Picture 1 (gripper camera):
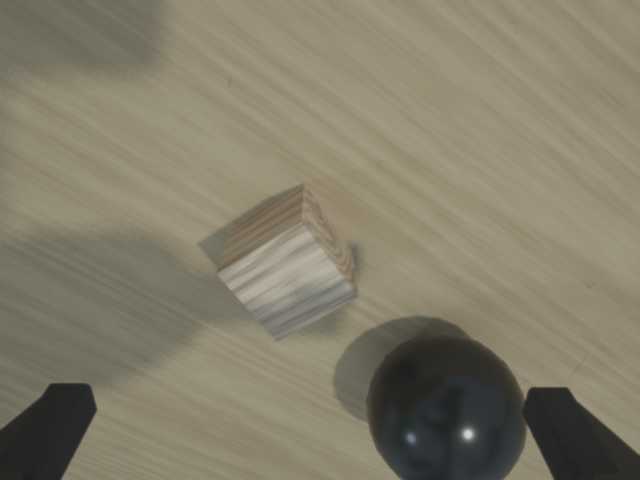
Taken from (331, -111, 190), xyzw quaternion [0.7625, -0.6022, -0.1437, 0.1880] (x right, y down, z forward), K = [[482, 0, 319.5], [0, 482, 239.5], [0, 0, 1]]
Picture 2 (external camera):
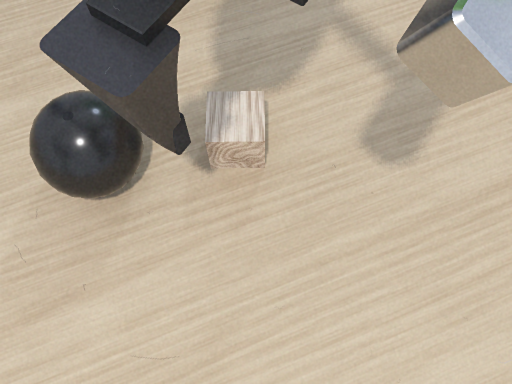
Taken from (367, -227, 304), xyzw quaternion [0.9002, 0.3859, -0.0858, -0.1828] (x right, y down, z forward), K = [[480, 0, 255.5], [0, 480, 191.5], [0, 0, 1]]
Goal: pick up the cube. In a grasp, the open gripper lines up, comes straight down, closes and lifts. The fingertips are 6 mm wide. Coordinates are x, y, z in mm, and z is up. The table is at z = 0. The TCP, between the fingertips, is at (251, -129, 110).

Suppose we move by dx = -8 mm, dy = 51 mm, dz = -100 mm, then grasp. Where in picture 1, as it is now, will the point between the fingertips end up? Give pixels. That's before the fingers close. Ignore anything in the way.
(187, 206)

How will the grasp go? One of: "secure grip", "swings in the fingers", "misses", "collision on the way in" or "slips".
collision on the way in

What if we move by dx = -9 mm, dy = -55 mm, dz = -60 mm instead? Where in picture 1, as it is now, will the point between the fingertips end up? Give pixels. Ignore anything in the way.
(456, 314)

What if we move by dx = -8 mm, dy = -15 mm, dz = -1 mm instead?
(365, 428)

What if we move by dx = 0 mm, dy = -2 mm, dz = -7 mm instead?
(320, 378)

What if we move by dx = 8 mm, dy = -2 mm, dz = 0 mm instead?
(329, 372)
